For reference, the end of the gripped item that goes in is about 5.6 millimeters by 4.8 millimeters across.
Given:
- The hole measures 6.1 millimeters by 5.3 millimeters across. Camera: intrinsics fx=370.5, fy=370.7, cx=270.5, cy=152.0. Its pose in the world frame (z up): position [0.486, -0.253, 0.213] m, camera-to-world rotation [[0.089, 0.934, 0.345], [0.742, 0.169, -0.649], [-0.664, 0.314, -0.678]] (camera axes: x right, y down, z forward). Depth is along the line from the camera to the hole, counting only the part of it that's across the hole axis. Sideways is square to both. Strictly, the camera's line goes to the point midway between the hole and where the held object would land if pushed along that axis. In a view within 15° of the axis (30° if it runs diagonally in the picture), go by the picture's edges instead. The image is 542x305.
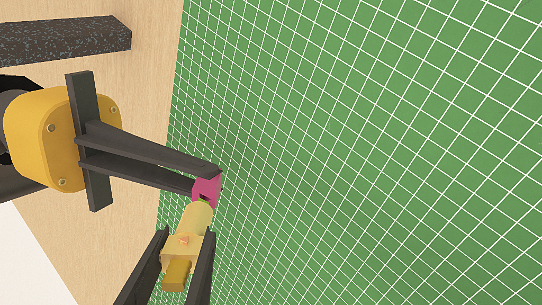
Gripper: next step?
It's lined up and straight, so slide it straight in.
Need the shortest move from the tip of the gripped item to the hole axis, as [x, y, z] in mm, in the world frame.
[0.0, 0.0, 0.0]
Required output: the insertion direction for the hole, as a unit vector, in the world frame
[-0.05, -0.65, -0.76]
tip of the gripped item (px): [202, 202]
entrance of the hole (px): [203, 199]
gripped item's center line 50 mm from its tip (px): [175, 278]
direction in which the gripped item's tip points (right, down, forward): [0.01, -0.40, 0.92]
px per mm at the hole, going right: 2.1
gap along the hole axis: 2.9 mm
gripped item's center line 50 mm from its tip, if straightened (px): [175, 278]
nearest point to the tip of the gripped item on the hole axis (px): [202, 202]
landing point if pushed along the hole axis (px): [203, 199]
